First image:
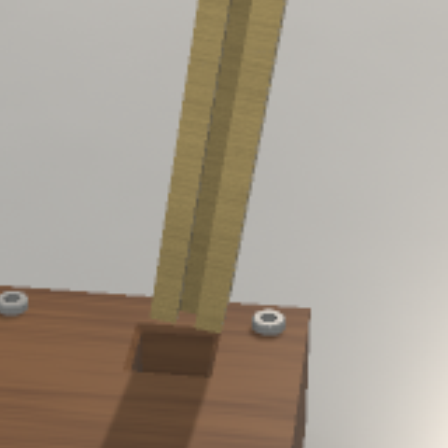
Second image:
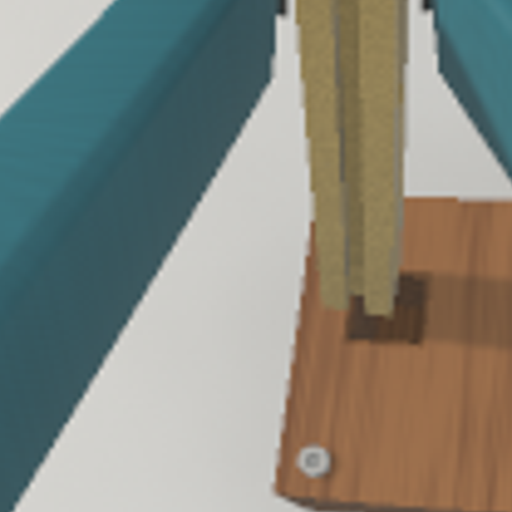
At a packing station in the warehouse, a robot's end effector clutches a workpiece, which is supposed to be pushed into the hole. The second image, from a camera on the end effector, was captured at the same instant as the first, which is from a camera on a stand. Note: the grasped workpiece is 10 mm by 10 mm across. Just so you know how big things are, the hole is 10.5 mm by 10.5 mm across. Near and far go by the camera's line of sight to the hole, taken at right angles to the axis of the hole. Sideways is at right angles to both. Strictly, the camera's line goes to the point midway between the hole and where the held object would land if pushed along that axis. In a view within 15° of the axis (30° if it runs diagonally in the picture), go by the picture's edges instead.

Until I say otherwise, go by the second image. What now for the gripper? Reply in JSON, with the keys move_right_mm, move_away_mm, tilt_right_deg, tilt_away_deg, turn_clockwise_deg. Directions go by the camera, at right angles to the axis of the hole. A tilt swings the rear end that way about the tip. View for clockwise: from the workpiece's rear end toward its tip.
{"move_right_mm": 1.1, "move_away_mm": -3.6, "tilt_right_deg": -12, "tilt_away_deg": -2, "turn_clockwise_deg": -2}

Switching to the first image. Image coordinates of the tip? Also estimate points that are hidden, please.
[191, 302]

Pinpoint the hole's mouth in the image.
[173, 349]

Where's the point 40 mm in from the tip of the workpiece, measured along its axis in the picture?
[232, 65]

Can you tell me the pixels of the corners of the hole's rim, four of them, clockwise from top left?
[141, 326], [215, 331], [206, 373], [129, 367]

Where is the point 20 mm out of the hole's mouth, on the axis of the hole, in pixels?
[172, 225]

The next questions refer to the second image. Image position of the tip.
[362, 281]

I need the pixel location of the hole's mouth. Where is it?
[387, 307]

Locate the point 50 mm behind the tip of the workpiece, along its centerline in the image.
[357, 113]

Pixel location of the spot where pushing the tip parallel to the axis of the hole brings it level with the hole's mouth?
[369, 292]

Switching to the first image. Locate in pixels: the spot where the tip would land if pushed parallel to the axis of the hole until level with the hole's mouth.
[191, 338]

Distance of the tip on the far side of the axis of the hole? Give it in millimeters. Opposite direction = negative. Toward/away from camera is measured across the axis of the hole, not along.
+2.7
